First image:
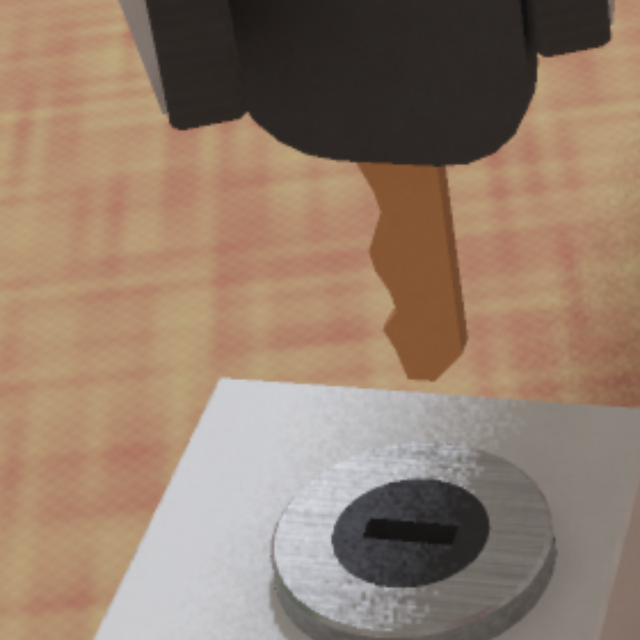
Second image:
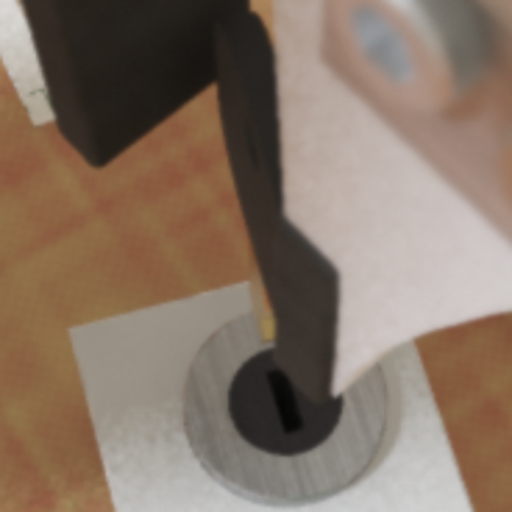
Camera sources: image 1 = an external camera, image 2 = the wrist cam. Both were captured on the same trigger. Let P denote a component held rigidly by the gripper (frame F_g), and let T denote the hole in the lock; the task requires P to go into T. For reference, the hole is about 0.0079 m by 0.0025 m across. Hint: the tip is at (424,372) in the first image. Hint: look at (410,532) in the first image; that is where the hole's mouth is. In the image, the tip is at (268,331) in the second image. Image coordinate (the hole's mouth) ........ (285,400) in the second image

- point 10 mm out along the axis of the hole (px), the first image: (397,441)
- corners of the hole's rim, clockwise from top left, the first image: (369,518), (459,526), (452,546), (362,538)
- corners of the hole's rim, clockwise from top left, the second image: (265,372), (285,366), (305,428), (284,434)
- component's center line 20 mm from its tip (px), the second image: (269,252)
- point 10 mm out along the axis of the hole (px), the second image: (287,371)
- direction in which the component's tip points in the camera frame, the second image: [0.00, 0.32, 0.95]
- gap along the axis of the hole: 16.3 mm
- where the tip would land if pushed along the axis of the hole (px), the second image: (267,382)
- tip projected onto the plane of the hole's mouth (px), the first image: (445,523)
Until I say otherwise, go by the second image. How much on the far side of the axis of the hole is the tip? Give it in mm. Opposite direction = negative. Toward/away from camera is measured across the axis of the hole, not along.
2.1
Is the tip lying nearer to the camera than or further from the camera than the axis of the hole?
further
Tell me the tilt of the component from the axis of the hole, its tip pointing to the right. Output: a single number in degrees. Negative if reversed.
0.1
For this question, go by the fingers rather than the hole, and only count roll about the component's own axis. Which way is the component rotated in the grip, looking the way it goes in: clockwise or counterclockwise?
clockwise
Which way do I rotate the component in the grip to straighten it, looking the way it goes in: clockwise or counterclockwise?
counterclockwise
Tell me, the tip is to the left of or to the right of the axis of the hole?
left
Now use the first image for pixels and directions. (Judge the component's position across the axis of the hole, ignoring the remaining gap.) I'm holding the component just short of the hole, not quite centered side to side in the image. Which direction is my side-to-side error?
Rightward.
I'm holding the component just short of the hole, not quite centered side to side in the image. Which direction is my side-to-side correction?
Leftward.
